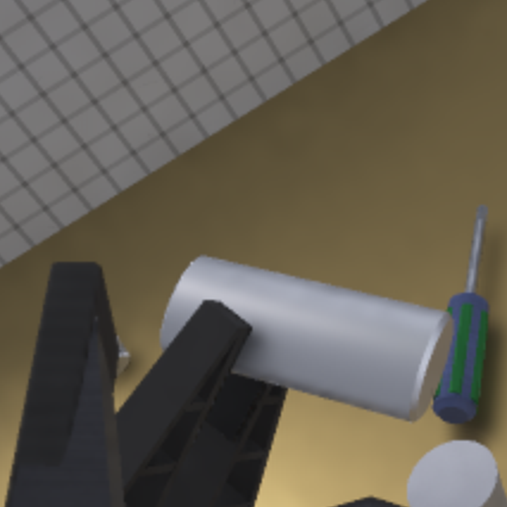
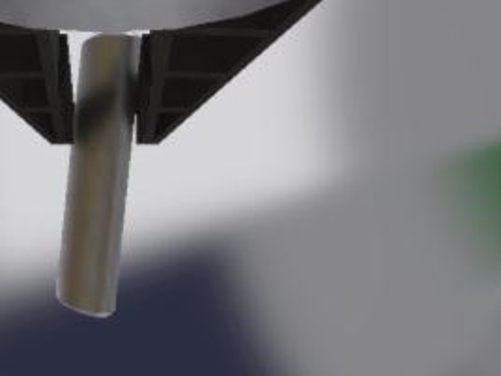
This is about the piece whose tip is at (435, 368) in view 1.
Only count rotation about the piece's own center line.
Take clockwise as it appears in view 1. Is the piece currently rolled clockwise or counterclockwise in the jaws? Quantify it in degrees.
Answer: clockwise, 23°
